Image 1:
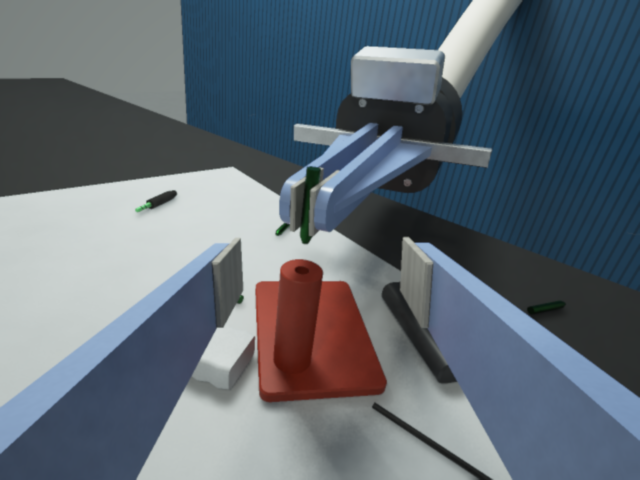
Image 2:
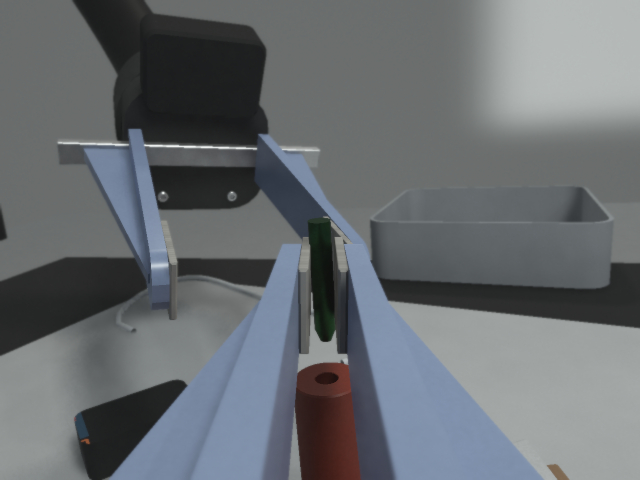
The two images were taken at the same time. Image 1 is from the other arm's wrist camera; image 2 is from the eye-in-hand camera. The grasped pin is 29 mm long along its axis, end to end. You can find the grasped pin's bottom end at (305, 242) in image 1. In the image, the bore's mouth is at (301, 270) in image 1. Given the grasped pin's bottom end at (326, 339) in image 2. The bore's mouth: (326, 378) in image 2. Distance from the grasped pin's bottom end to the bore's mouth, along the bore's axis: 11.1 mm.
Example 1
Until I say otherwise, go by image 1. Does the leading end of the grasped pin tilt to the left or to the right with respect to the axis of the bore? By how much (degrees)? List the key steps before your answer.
Leading end at (305, 242)
20 mm back along its center line: (310, 193)
If it were straight, that would be at (310, 193)
The difference has a component of 0.1 px to the right
At about 2.81 px/mm, that's 0.1 / 2.81 = 0.0 mm
Its top leans asin(0.0 / 20) = 0° that way
Final answer: 0°
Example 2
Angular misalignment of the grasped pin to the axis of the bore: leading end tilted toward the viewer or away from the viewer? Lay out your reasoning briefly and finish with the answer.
If it were straight, the grasped pin would be seen about 61° from end-on
It's seen about 64° from end-on
Its top leans 64 - 61 = 3° away from the viewer, so its leading end points toward the viewer
Final answer: Toward
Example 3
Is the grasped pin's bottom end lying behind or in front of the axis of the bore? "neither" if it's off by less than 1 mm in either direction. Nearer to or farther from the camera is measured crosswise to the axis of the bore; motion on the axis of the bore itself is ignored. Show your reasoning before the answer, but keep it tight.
Image 1: leading end at (305, 242), bore at (301, 270)
Image 2: leading end at (326, 339), bore at (326, 378)
Let g be the gap along the axis, d the offset away from image 1's camera, and s the offset to the right in image 1
s ≈ 0.1 mm
In image 1 it looks 10.3 mm out along the axis: 0.84 g + 0.55 d = 10.3
In image 2 it looks 8.8 mm out along the axis: 0.87 g - 0.46 d - 0.17 s = 8.8
Solving: g = 11.1 mm, d = 1.8 mm
Final answer: Behind
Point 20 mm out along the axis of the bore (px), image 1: (307, 224)
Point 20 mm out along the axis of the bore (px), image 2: (320, 301)
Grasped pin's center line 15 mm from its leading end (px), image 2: (322, 280)
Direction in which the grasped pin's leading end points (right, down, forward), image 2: [0.06, 0.96, 0.28]
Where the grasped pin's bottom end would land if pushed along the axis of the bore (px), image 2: (329, 381)
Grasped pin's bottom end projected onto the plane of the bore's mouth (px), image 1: (302, 267)
